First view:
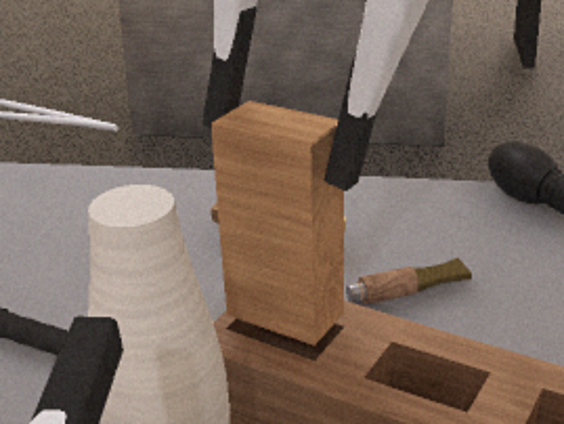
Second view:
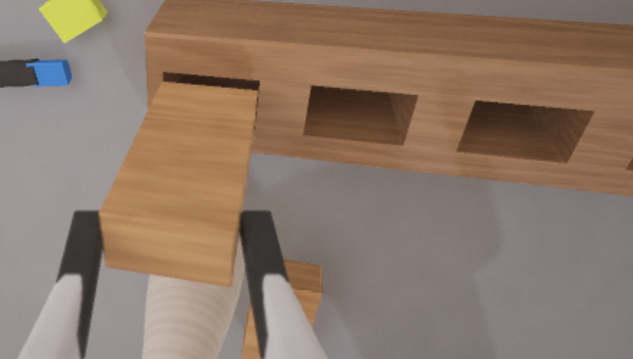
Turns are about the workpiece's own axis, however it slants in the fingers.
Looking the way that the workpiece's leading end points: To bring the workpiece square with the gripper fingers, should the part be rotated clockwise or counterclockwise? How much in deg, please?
0.4 degrees clockwise
